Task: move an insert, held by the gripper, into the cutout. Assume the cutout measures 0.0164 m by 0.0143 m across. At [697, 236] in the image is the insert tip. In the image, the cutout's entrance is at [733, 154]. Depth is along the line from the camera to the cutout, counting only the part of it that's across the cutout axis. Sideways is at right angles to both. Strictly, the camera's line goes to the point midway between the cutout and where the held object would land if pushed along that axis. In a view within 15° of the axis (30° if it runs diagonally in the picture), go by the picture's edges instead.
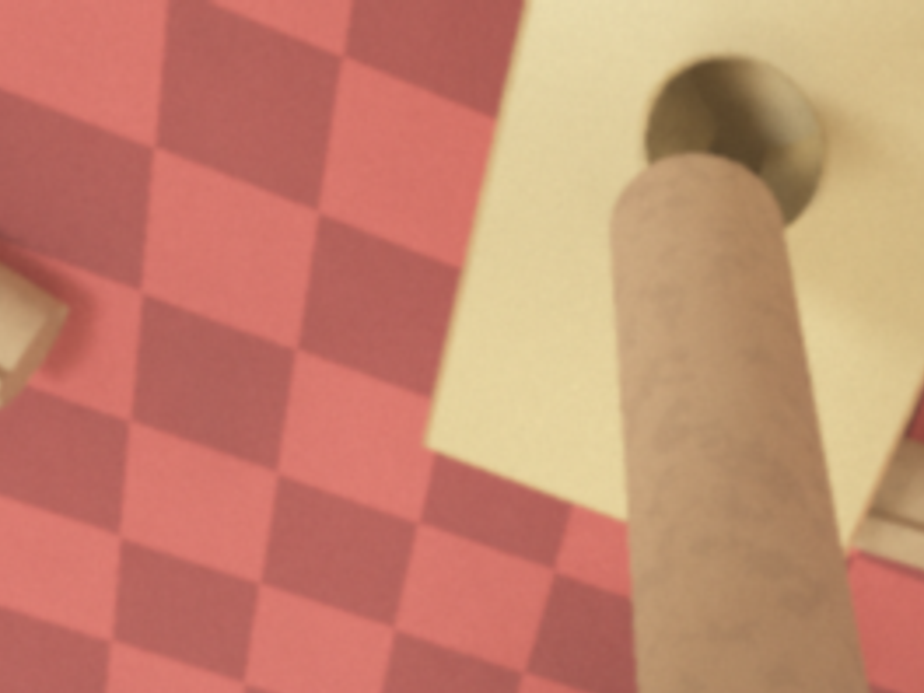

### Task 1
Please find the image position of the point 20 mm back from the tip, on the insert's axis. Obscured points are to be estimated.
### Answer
[718, 407]
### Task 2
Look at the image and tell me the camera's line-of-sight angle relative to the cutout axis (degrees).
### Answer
20
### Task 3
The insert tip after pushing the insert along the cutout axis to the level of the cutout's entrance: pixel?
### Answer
[727, 158]
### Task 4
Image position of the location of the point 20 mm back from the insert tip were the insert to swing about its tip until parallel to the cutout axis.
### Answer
[650, 357]
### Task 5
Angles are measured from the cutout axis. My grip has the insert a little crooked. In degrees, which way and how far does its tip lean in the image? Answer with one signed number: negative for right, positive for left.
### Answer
15°
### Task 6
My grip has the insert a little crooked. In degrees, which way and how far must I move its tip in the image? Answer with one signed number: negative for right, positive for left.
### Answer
-15°
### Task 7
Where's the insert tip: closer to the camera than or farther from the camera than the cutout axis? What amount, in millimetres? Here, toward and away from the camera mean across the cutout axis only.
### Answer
0.4 mm farther
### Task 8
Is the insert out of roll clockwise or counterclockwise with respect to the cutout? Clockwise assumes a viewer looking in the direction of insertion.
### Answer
Counterclockwise
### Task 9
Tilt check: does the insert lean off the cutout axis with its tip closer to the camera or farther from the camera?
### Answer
Closer
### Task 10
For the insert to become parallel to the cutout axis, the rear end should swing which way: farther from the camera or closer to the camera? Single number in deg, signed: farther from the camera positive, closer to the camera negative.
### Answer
-5
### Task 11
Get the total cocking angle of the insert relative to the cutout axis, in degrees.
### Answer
15
